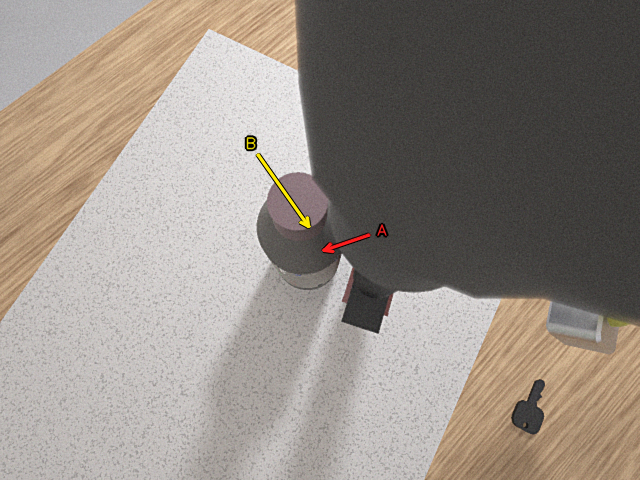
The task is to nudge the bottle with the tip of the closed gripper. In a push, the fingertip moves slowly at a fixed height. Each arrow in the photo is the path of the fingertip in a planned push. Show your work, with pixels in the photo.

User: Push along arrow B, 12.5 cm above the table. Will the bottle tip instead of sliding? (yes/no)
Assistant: Center of mass: [304, 241]
Path: [258, 154] to [308, 226]
The push is 12.5 cm up, and the edge of the base is 2.6 cm past the center of mass.
Tipping takes table friction over about 0.2, and most tables have more.
Answer: yes
